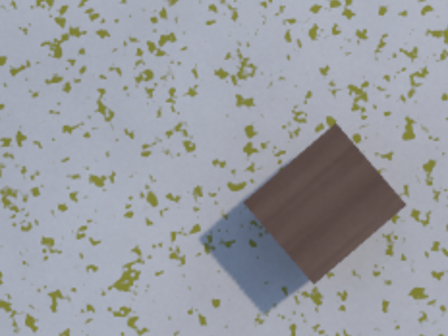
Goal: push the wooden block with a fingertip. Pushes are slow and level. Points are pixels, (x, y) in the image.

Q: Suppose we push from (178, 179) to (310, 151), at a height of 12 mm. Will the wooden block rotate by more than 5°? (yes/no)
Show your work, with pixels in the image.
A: In the image, it goes mostly right.
The center of mass is at (323, 204).
The push's line passes above the center of mass.
Pushing right, above the center of mass, turns it clockwise.
Answer: yes
